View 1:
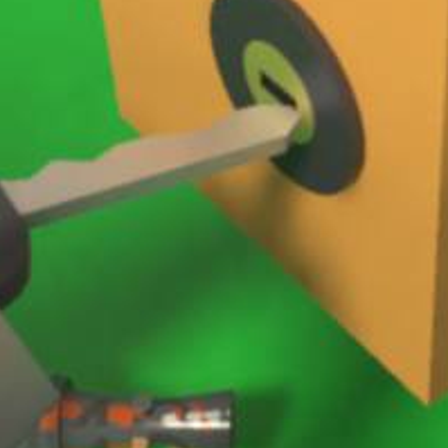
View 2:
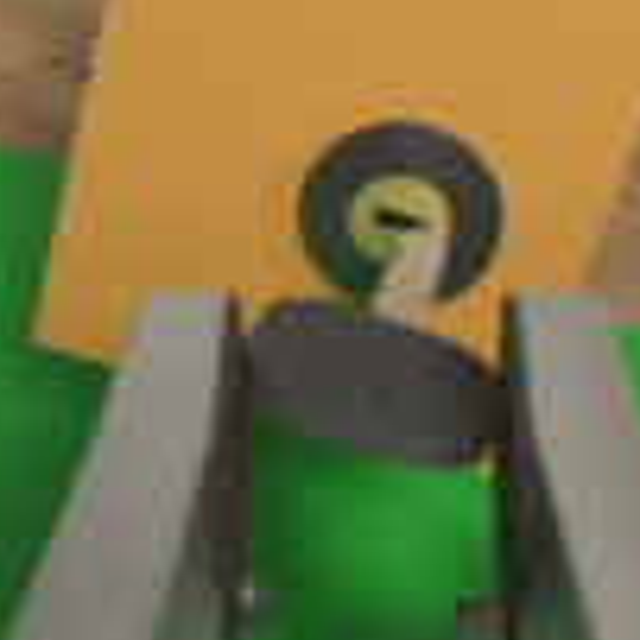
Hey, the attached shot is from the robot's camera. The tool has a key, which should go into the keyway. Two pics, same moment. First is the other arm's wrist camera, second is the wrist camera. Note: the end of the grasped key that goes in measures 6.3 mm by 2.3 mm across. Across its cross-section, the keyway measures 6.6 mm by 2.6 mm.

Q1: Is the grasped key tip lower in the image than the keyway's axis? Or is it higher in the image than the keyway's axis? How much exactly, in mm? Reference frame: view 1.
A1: 3.4 mm lower
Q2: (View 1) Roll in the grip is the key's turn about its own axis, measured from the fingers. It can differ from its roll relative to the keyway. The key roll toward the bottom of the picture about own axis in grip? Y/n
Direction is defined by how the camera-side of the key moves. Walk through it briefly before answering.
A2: Across its tip, its midline runs from [293, 128] to [295, 111]
Square in the fingers, that would run from [295, 129] to [294, 109]
So it's rolled about 17° toward the bottom of the picture
Final answer: Yes
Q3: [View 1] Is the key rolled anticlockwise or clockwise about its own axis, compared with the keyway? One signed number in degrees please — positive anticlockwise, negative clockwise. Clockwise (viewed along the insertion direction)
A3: 1
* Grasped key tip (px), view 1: [294, 119]
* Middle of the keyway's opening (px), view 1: [278, 92]
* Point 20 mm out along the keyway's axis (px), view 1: [125, 178]
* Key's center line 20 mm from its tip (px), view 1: [127, 168]
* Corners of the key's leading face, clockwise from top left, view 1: [291, 106], [300, 116], [298, 133], [289, 123]
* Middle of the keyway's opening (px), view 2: [399, 221]
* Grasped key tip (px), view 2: [422, 240]
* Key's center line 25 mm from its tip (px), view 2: [398, 307]
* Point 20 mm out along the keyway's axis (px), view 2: [390, 306]
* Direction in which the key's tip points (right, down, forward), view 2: [0.13, -0.28, 0.95]
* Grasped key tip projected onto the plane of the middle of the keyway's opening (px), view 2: [422, 238]
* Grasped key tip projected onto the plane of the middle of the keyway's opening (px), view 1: [298, 117]
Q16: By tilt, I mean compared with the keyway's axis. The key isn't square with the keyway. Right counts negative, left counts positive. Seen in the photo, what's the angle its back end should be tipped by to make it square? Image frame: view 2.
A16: -5°
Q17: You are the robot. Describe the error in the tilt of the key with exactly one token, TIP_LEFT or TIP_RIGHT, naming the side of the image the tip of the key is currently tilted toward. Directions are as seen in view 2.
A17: TIP_RIGHT
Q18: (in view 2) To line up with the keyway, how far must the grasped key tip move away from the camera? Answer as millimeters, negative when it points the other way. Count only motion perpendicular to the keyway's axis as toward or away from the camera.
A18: -2.0
